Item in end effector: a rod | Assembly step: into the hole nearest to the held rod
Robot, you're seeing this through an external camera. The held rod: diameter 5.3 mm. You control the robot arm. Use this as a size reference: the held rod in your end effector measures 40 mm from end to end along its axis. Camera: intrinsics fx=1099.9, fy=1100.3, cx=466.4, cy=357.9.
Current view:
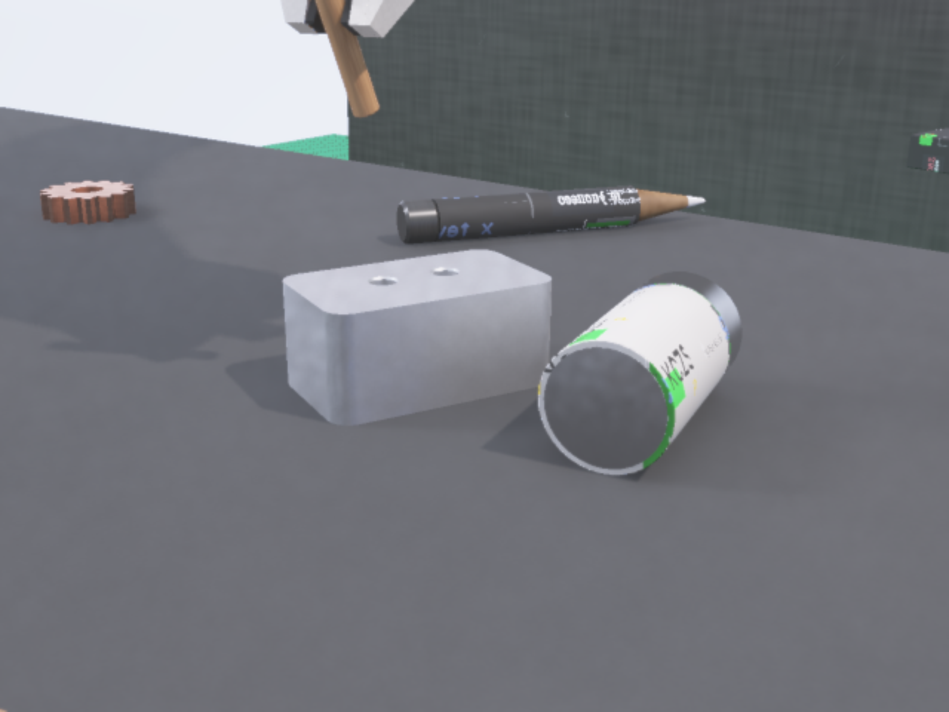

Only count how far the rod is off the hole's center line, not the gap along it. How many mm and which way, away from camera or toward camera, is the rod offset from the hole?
3.8 mm toward the camera.
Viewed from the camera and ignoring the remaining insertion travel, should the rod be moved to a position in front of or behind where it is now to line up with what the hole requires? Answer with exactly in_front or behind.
behind
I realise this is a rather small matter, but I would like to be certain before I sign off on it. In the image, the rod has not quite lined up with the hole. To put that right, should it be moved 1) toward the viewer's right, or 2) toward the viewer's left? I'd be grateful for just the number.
1
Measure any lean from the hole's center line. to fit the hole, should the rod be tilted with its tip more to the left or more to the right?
left
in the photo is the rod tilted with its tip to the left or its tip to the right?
right
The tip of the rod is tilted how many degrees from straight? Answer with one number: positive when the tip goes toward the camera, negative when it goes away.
-10°
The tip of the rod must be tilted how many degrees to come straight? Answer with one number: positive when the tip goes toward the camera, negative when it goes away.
+10°
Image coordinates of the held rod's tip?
(366, 112)
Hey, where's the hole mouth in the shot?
(383, 281)
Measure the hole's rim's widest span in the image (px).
27
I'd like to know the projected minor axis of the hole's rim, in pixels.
8
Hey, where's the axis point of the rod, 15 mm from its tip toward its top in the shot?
(343, 39)
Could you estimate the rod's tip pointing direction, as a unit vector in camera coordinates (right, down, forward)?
[0.26, 0.83, 0.50]
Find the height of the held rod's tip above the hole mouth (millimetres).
36.0
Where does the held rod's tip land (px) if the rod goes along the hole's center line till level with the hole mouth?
(371, 286)
